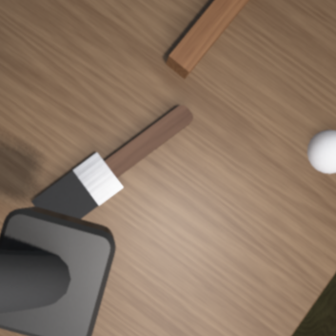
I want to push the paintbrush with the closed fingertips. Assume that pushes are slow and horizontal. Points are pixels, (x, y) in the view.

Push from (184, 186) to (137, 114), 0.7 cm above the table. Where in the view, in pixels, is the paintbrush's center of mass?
(107, 172)

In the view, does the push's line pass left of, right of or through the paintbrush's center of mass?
Right of it

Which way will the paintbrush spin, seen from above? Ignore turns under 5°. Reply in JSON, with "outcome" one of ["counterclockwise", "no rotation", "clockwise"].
{"outcome": "counterclockwise"}
